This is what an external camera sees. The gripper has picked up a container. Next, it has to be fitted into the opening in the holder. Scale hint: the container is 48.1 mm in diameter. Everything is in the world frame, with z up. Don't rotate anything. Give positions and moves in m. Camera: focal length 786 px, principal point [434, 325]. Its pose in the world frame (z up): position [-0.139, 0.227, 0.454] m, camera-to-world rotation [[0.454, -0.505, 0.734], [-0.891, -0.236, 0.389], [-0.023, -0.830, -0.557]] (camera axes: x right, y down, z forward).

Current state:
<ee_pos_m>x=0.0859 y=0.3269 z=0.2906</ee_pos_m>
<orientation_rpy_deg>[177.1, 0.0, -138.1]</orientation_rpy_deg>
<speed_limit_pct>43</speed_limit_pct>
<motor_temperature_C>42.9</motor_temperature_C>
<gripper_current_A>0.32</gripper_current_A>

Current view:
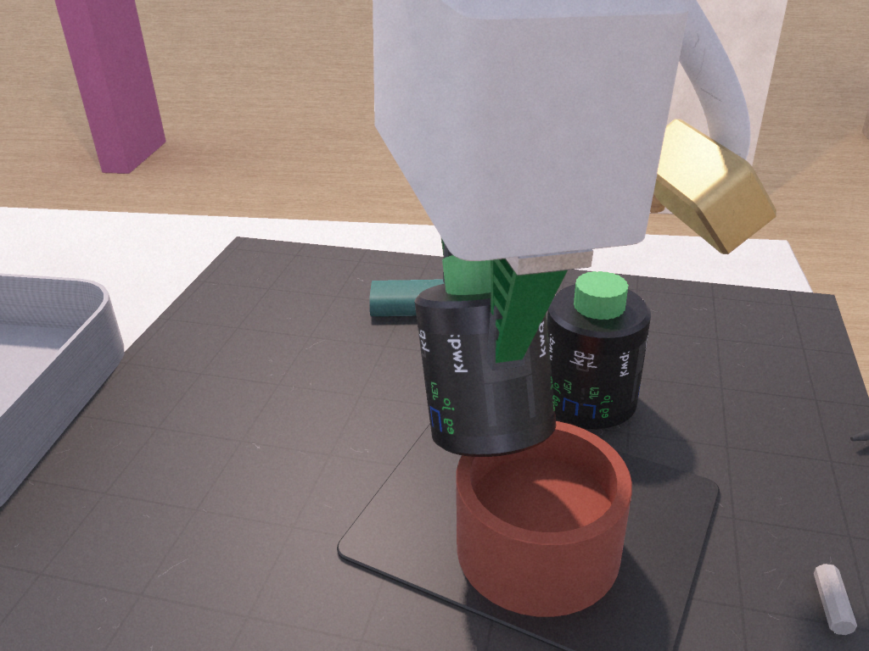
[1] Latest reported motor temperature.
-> 42.9 C
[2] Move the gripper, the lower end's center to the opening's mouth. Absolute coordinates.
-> x=0.0839 y=0.3054 z=0.2792
